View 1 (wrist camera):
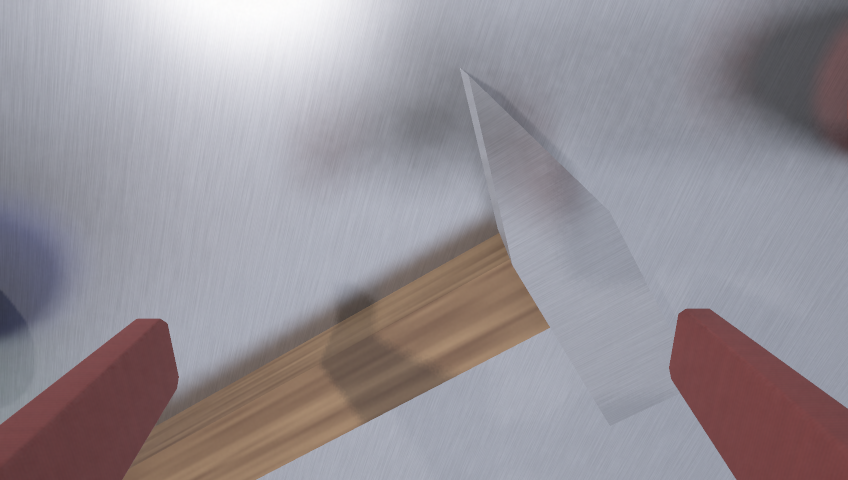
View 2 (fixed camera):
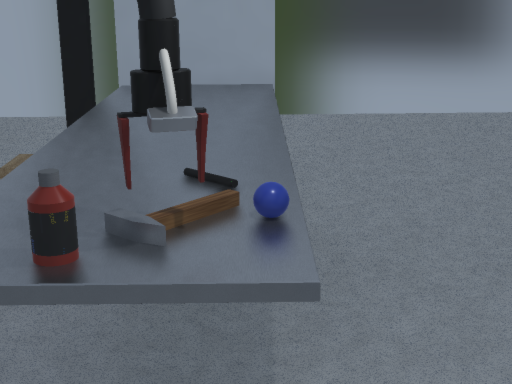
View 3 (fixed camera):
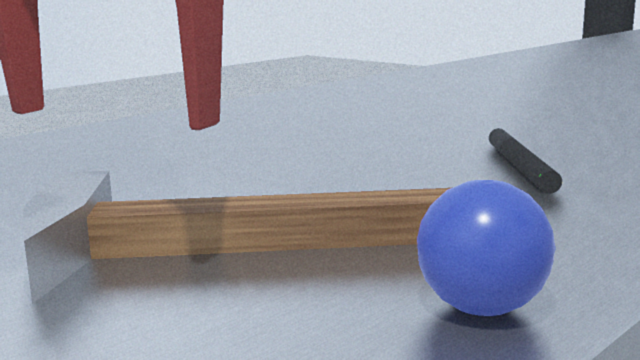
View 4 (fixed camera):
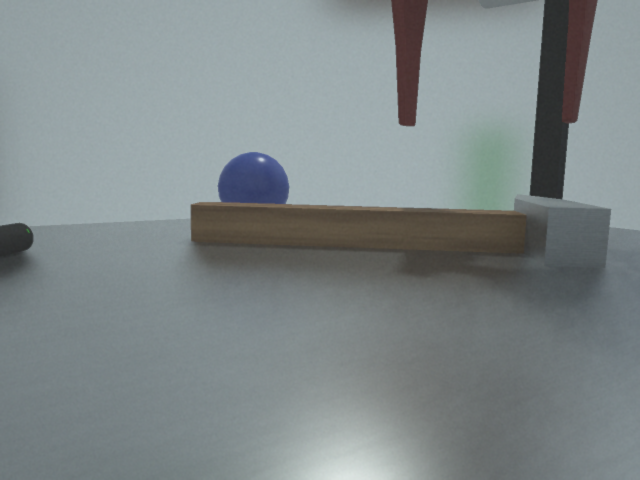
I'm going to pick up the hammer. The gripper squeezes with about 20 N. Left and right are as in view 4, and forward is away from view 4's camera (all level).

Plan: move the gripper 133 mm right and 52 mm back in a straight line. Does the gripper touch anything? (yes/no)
yes
